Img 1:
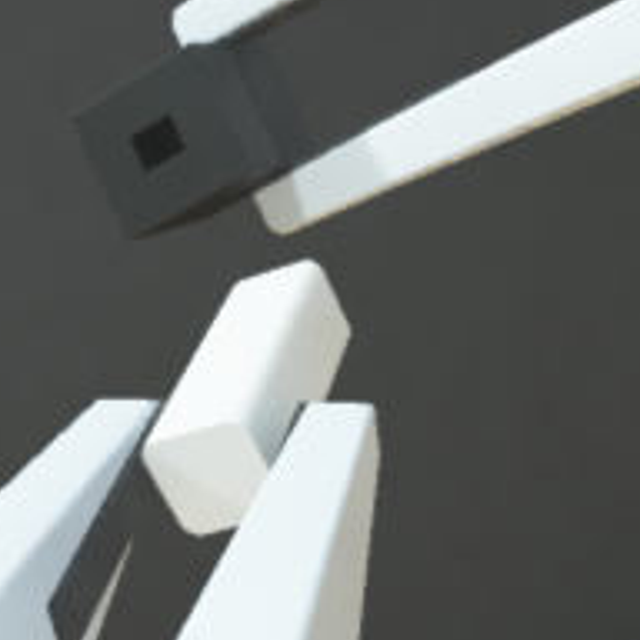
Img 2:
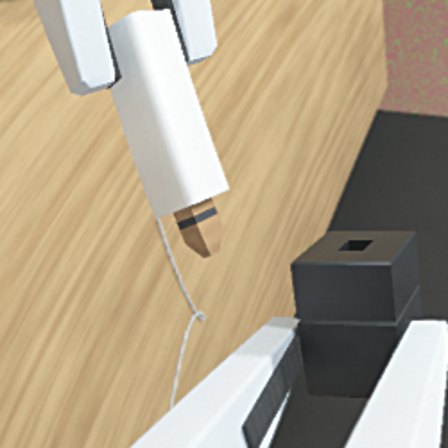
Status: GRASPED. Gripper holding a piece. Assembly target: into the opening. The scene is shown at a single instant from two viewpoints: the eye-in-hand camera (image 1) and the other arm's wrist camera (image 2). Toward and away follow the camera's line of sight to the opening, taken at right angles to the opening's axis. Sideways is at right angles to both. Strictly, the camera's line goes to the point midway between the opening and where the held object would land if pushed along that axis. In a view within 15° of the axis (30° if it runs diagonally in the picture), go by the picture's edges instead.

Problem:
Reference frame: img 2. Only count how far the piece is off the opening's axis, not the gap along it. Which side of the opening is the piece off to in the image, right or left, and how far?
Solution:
Left, 26 mm
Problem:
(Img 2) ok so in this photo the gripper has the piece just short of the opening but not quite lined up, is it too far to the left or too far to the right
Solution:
too far to the left
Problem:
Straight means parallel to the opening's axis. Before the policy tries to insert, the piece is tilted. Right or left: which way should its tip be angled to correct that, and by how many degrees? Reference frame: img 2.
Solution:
Left, 16 degrees
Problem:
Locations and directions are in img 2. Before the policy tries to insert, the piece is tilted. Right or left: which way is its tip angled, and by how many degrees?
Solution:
Right, 16 degrees
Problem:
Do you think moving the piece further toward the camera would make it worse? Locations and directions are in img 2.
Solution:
Yes
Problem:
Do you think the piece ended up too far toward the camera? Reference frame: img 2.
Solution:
Yes
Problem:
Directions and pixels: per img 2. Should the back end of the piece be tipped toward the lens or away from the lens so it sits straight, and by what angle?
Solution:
Toward the lens, 8°
